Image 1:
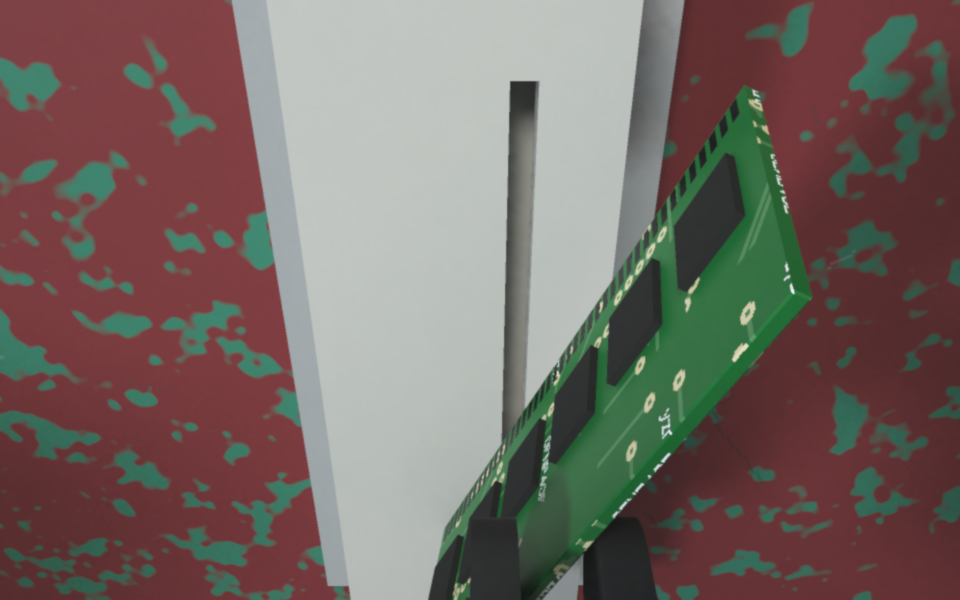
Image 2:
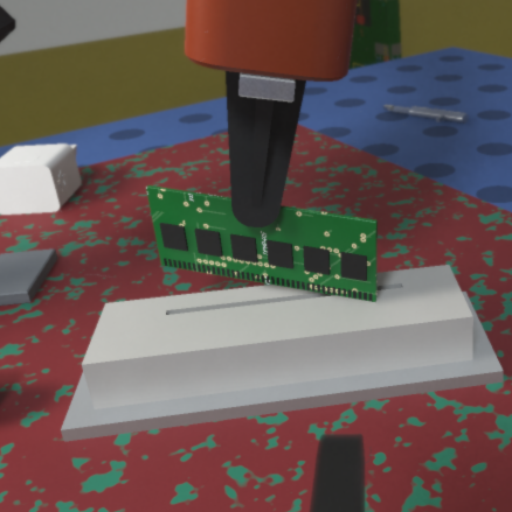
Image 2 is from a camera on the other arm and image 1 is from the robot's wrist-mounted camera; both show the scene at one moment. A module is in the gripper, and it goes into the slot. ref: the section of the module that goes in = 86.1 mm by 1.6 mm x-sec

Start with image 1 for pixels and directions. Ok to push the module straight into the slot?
No. Swing the module's rear end 9° to the right, pivoting on its leading end. Roll it 23° anticlockwise, as seen from its rear end. Shift the module 7 mm to the left and 6 mm away from the viewer. Then guide it straight in.
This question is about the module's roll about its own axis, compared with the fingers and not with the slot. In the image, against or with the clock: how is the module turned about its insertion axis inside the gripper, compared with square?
with the clock
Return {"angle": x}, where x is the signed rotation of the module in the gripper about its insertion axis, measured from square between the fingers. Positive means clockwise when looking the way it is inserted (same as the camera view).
{"angle": 23}
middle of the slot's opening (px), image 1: x=514, y=377
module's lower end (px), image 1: x=565, y=358
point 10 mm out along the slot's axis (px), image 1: x=517, y=426
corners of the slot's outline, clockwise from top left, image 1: x=509, y=85, x=539, y=85, x=517, y=568, x=498, y=568
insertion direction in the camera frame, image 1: [-0.01, -0.58, 0.81]
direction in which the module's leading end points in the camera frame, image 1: [0.14, -0.61, 0.78]
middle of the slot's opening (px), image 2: x=286, y=298
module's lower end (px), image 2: x=266, y=282
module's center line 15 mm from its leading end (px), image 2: x=263, y=250
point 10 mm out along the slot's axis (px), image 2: x=283, y=275
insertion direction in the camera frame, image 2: [0.04, 0.89, 0.45]
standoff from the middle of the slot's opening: 4 mm
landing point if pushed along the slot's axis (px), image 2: x=268, y=292
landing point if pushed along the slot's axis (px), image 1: x=562, y=338
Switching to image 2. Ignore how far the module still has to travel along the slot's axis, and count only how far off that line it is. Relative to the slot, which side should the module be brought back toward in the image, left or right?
Right
